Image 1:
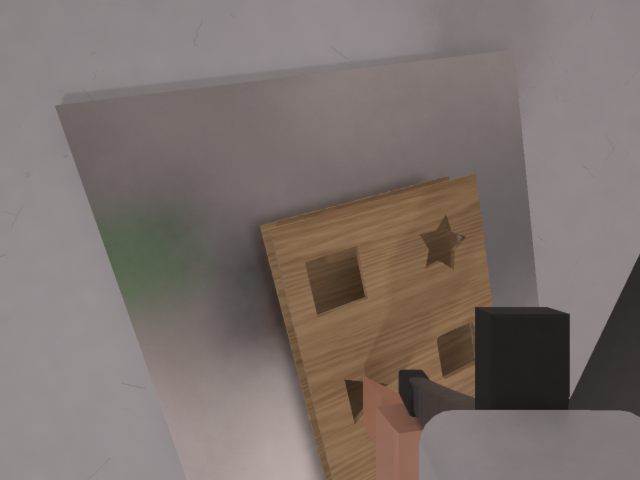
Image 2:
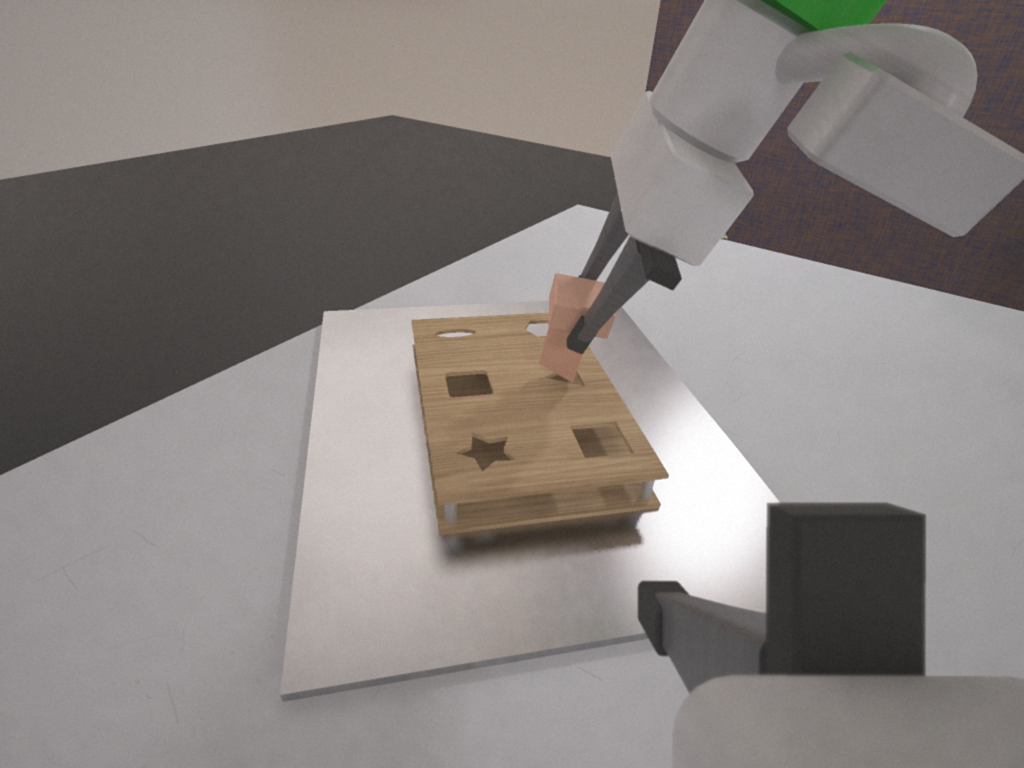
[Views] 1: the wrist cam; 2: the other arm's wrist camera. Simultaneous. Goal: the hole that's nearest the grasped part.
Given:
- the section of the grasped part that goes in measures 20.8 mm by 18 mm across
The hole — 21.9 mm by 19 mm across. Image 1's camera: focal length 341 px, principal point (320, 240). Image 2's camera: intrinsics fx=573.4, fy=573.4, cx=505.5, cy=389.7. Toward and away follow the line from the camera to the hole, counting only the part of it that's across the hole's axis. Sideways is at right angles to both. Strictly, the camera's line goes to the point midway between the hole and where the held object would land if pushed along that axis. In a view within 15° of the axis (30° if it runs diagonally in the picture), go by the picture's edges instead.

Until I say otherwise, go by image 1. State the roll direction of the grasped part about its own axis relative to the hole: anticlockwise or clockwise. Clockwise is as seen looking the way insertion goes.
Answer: Clockwise
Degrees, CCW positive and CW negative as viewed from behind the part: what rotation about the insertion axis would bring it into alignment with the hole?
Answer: 15°
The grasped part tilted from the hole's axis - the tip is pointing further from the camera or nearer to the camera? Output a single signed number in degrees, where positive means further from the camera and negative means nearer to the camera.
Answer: +10
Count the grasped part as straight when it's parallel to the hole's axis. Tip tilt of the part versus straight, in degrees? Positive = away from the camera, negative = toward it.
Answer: +10°
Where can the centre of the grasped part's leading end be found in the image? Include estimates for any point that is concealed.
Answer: (376, 399)
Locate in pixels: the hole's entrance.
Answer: (362, 396)
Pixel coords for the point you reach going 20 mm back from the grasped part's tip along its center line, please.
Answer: (399, 424)
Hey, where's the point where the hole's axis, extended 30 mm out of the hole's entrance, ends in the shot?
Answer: (404, 442)
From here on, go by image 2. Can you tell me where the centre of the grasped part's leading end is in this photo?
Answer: (561, 367)
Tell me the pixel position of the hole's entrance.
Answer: (567, 375)
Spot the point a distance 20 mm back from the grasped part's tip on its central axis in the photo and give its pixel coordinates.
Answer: (570, 337)
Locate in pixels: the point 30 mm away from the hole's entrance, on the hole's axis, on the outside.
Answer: (574, 325)
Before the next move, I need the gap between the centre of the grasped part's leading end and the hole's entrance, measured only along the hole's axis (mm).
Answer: 5.0
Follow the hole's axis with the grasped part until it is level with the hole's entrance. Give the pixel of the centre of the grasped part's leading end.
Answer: (560, 376)
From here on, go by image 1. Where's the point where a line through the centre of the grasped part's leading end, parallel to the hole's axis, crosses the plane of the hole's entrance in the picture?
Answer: (370, 392)
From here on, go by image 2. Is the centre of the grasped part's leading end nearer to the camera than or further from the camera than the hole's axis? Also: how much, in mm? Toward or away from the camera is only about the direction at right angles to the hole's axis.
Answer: 1.2 mm nearer
